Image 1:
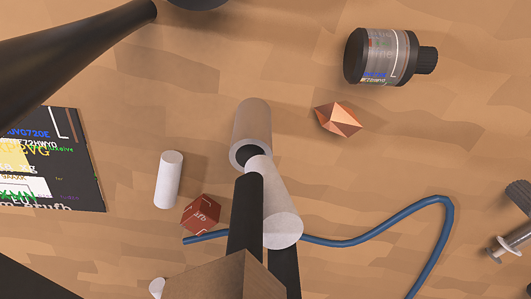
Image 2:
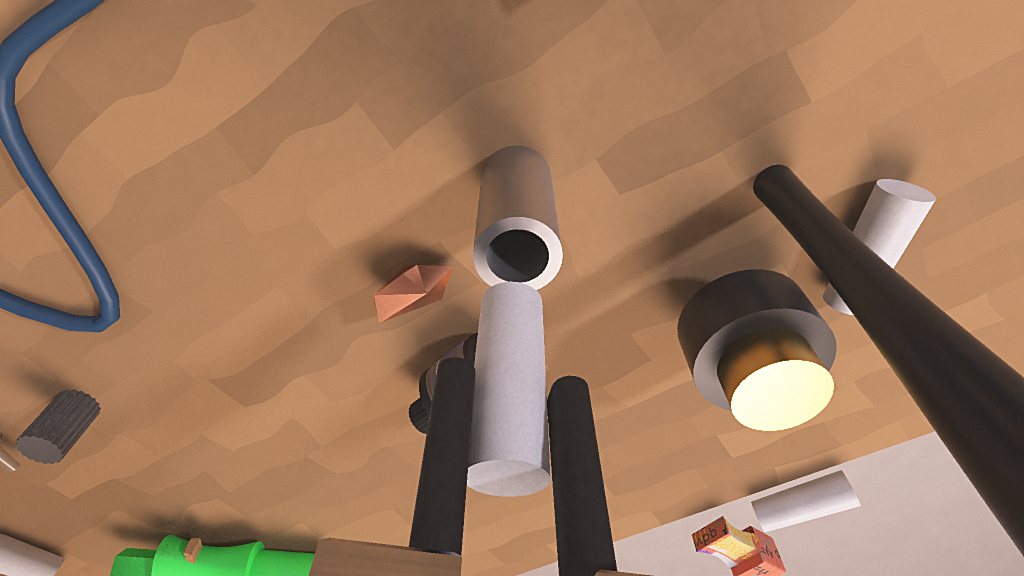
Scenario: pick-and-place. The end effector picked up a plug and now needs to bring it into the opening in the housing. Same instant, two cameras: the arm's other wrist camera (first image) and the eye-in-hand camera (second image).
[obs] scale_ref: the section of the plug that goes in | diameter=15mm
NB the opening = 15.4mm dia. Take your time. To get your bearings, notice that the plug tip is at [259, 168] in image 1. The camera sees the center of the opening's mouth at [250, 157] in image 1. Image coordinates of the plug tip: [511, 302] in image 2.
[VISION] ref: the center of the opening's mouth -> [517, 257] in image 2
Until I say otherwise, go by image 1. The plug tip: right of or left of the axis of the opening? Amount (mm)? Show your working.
Tip at [259, 168], opening at [250, 157]
Gap along the axis ≈ 11.9 mm
Pushed straight in, it lands at [259, 153]
Its miss has a component of 8.9 px right
Scale that way ≈ 2.02 px/mm
Offset = 8.9 / 2.02 = 4.4 mm
So: 4.4 mm right
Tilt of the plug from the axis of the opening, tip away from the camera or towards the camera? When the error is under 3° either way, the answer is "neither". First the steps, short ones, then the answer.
Tip at [259, 168]
30 mm back along its center line: [272, 208]
If it were straight, that would be at [258, 218]
The difference has a component of 8.5 px towards the camera
At about 1.89 px/mm, that's 8.5 / 1.89 = 4.5 mm
Its tail end leans asin(4.5 / 30) = 9° that way, so its tip points away from the camera
So: Away
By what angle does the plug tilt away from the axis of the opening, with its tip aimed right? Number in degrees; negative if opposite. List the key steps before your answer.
Tip at [259, 168]
30 mm back along its center line: [272, 208]
If it were straight, that would be at [258, 218]
The difference has a component of 14.0 px right
At about 2.7 px/mm, that's 14.0 / 2.7 = 5.2 mm
Its tail end leans asin(5.2 / 30) = 10° that way, so its tip points left
So: -10
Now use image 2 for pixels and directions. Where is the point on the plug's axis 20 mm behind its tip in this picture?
[509, 375]
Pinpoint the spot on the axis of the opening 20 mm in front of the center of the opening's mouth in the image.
[518, 305]
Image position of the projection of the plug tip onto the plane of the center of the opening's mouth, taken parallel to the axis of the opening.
[511, 273]
